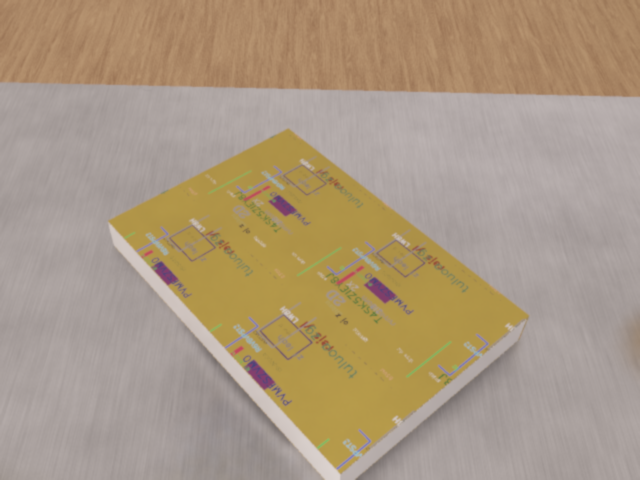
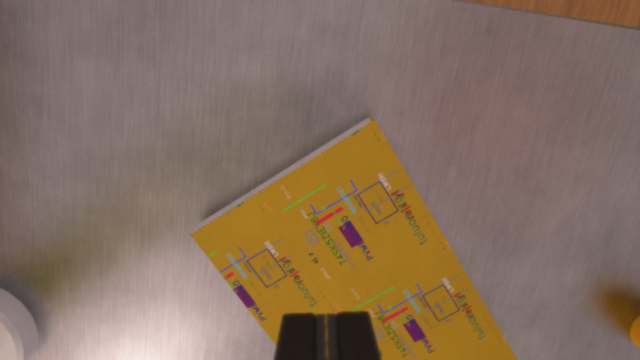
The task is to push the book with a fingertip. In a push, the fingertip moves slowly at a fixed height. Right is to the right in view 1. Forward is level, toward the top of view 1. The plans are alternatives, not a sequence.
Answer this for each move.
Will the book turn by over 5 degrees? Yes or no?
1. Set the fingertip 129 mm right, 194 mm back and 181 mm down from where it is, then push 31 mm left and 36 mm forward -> No
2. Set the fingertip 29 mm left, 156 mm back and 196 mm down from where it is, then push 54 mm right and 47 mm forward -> No
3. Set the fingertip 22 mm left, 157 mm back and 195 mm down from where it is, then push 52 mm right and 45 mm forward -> No
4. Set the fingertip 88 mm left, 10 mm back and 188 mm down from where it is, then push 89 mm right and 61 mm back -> No
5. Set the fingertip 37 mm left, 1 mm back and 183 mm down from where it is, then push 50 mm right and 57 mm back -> No
